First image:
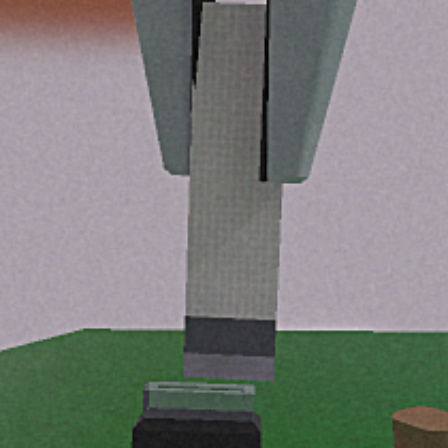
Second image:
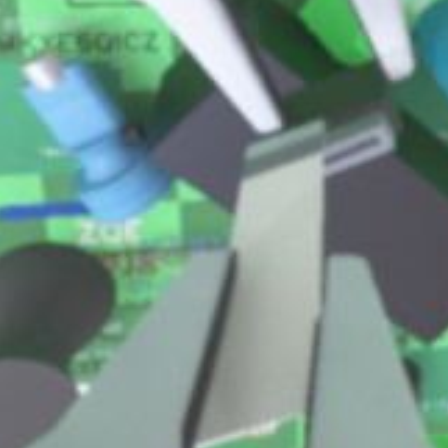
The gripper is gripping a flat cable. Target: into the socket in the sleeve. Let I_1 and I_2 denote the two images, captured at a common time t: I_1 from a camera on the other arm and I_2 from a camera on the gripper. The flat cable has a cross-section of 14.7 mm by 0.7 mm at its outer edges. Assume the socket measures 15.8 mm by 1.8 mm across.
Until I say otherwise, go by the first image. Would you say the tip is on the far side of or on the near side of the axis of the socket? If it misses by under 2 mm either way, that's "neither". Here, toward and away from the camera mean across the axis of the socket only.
Near side
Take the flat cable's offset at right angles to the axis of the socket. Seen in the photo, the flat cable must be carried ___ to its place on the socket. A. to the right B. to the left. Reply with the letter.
B
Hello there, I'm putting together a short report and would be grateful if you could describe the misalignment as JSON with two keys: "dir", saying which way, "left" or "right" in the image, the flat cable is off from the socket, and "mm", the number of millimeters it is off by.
{"dir": "right", "mm": 4.7}
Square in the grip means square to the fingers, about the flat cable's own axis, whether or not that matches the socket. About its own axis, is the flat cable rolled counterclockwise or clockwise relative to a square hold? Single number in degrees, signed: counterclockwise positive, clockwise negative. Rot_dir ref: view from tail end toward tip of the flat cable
25
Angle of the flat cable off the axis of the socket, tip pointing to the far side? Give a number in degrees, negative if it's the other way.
0
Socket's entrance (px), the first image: (200, 387)
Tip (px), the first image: (228, 378)
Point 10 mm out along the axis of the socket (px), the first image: (202, 333)
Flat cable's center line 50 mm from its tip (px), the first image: (240, 62)
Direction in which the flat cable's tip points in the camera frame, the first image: [-0.05, 0.99, 0.09]
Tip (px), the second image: (285, 134)
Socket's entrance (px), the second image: (341, 155)
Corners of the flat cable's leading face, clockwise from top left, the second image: (247, 146), (322, 119), (324, 122), (249, 149)
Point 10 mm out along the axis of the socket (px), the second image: (341, 188)
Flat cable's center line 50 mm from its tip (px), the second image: (262, 364)
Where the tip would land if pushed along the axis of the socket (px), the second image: (287, 119)
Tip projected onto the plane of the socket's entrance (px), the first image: (227, 408)
